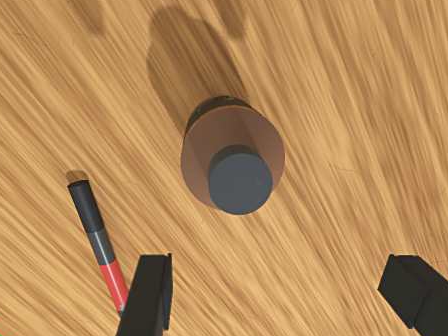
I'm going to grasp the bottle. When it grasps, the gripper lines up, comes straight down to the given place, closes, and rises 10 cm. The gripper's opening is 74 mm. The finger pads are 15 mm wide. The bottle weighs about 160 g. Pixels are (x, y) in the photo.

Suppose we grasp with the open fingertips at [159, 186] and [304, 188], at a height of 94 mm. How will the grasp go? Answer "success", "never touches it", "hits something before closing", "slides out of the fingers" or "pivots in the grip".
success
